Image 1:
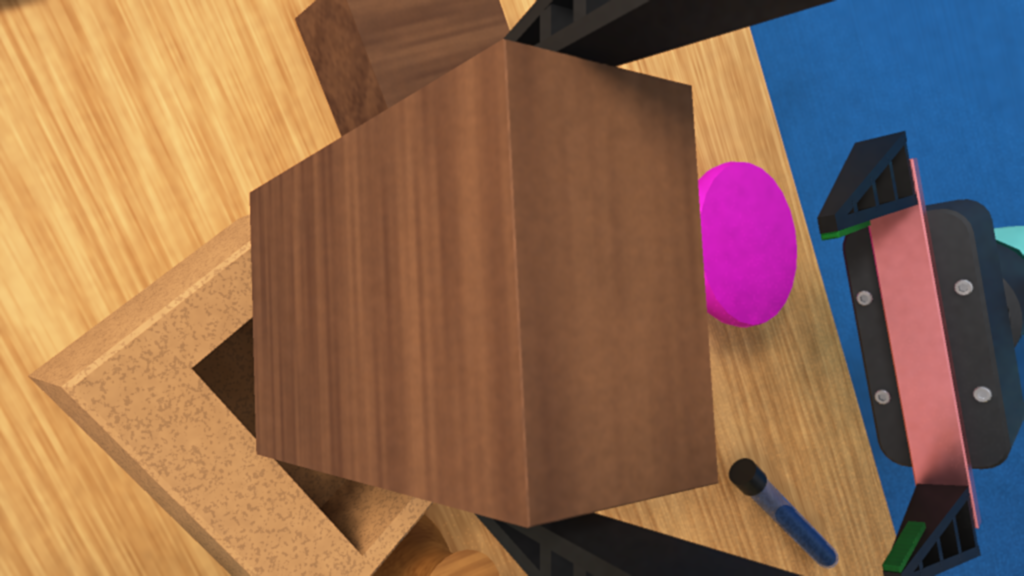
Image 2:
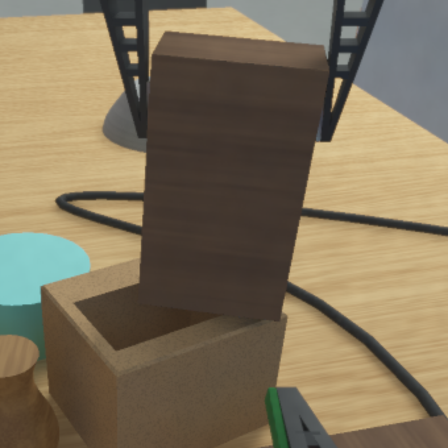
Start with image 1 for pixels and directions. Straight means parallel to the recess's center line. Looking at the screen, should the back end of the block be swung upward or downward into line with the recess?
downward
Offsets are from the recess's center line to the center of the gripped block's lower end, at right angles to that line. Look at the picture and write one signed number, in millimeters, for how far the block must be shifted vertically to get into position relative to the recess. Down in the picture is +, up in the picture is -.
+19 mm
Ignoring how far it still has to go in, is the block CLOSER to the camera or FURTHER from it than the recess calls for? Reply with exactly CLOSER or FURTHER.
CLOSER
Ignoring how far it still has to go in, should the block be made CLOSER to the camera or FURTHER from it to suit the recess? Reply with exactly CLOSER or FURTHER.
FURTHER
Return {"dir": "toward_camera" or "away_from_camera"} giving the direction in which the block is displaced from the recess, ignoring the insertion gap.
{"dir": "toward_camera"}
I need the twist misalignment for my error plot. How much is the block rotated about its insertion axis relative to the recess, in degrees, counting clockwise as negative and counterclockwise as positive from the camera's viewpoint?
-39.2°
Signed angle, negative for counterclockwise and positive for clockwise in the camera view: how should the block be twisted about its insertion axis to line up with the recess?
-39.2°
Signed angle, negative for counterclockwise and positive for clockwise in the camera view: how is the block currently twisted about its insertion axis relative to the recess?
39.2°
